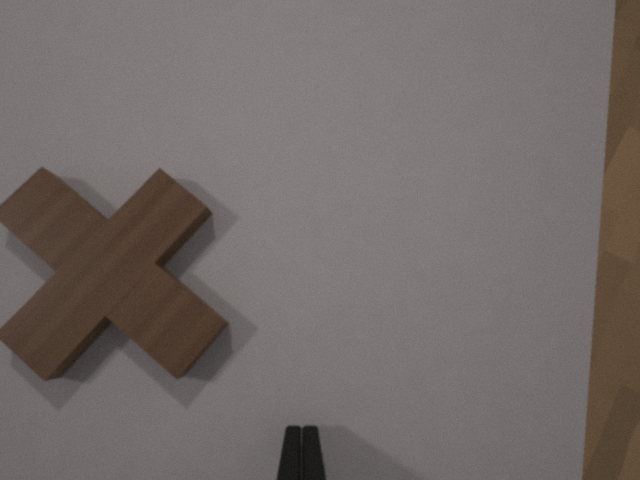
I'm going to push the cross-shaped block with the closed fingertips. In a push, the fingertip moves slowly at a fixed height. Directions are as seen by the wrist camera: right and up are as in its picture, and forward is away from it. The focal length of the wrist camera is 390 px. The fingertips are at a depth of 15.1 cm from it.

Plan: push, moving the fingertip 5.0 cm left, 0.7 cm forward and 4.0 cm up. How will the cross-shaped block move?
It slides along with almost no turn.

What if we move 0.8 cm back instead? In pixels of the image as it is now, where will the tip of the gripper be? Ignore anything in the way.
(300, 447)
